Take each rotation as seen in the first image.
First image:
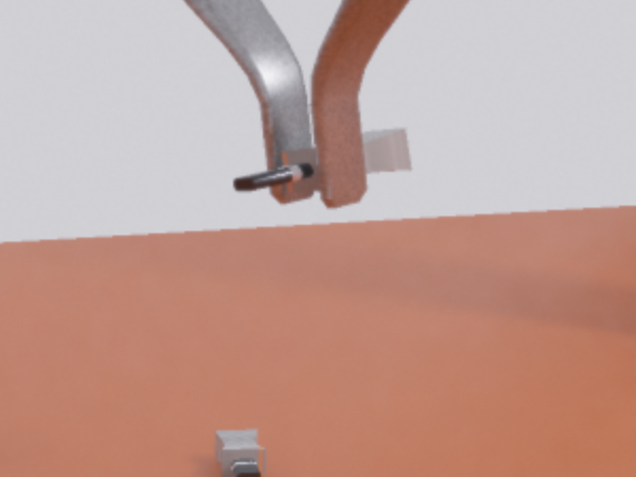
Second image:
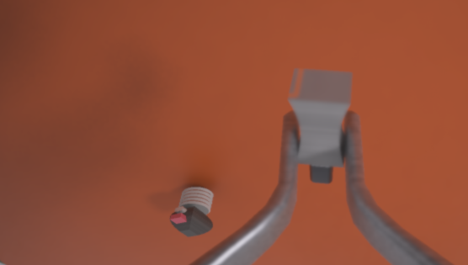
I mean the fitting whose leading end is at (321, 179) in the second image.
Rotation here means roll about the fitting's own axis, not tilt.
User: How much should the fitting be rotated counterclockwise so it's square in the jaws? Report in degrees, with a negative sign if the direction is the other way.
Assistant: -6
